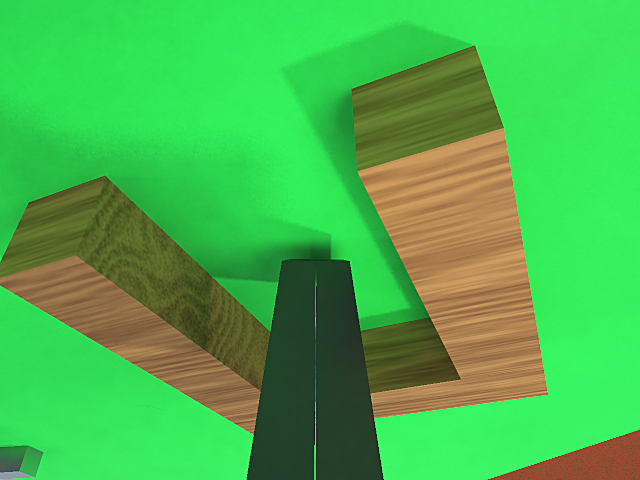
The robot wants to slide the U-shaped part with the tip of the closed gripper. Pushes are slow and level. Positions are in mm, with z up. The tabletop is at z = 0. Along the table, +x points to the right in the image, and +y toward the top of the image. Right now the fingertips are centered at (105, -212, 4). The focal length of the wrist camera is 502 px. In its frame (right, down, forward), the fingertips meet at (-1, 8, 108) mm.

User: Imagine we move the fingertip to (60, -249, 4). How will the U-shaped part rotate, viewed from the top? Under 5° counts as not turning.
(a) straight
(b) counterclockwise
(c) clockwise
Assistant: b

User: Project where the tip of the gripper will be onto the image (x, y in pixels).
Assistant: (153, 353)

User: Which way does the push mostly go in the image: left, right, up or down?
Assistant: left
